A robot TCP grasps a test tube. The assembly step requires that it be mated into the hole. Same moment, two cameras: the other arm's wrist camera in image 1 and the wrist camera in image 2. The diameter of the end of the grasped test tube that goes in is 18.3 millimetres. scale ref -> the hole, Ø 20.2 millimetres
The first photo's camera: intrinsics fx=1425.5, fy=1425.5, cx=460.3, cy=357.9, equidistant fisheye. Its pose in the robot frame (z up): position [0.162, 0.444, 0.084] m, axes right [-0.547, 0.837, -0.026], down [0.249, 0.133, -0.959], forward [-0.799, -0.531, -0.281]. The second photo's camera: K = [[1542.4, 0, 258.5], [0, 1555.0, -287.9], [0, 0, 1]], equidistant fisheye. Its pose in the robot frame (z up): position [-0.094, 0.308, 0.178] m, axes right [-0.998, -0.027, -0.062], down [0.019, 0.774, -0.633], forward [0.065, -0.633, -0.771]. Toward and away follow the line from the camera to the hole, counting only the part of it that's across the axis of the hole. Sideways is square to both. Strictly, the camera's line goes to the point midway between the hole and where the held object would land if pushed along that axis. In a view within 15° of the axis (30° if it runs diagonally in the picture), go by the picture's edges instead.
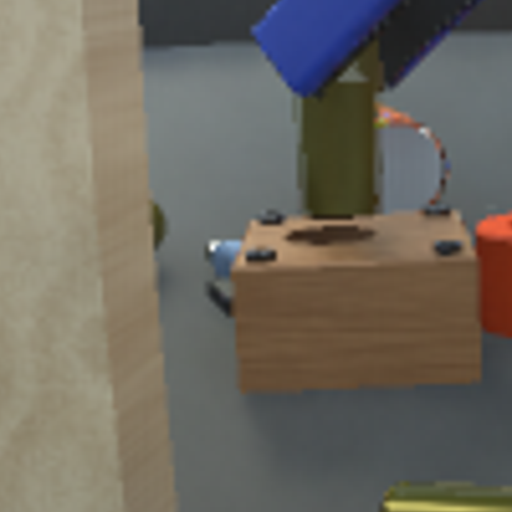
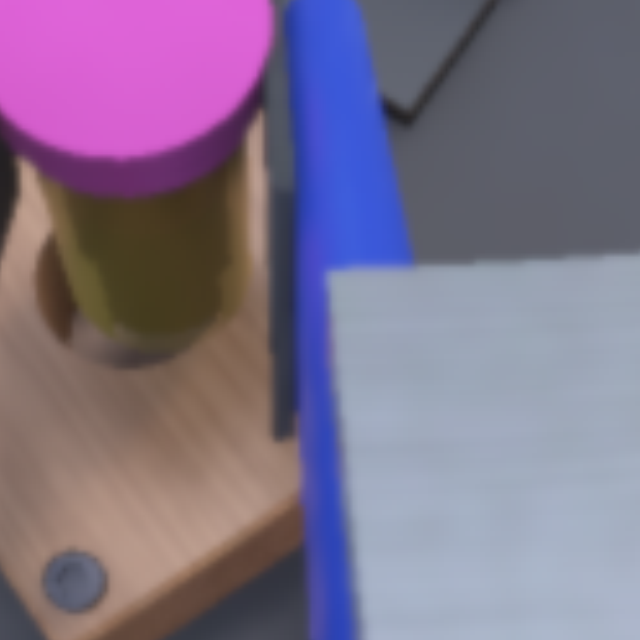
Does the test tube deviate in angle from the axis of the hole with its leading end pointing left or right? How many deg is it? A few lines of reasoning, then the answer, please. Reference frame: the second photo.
Leading end at x=160, y=269
50 mm back along its center line: x=119, y=24
If it were straight, that would be at x=80, y=43
The difference has a component of 44.4 px right
At about 13.72 px/mm, that's 44.4 / 13.72 = 3.2 mm
Its top leans asin(3.2 / 50) = 4° that way, so its leading end points left
So: 4 degrees left
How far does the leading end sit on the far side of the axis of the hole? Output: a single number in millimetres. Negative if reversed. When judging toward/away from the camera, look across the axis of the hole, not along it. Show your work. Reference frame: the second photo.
The second photo: leading end at x=160, y=269, hole at x=130, y=276
The first photo: leading end at x=341, y=215, hole at x=330, y=235
Let g be the gap along the axis, d the offset away from the second photo's camera, and s the offset to the right in the second photo
s ≈ 3.2 mm
In the second photo it looks -0.6 mm out along the axis: 0.35 g + 0.94 d - 0.03 s = -0.6
In the first photo it looks 4.2 mm out along the axis: 0.98 g + 0.05 d + 0.19 s = 4.2
Solving: g = 3.8 mm, d = -1.9 mm
So: -1.9
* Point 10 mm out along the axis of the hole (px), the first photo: x=328, y=188
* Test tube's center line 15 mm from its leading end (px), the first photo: x=339, y=145
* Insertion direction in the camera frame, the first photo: [0.03, 0.96, 0.28]
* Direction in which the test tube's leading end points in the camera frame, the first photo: [0.02, 0.98, 0.22]
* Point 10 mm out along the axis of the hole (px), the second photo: x=116, y=243
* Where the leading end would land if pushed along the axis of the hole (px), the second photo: x=165, y=280
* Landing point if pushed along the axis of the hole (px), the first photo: x=342, y=232
